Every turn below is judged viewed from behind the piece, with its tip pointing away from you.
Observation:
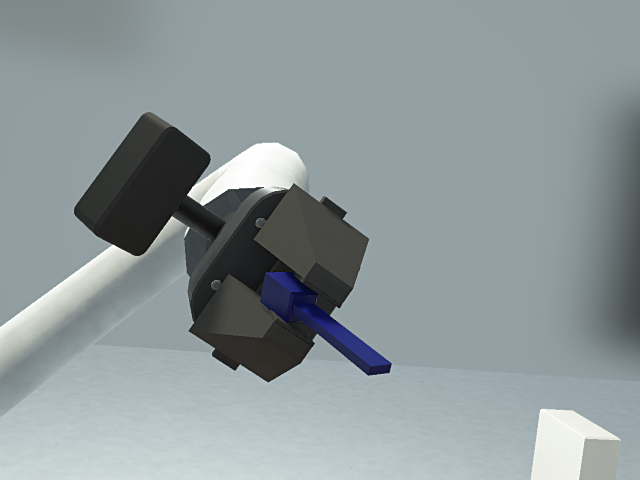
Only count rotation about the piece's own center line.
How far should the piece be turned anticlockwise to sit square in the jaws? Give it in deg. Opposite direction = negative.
29
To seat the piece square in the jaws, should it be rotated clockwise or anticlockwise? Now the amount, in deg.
29 degrees anticlockwise
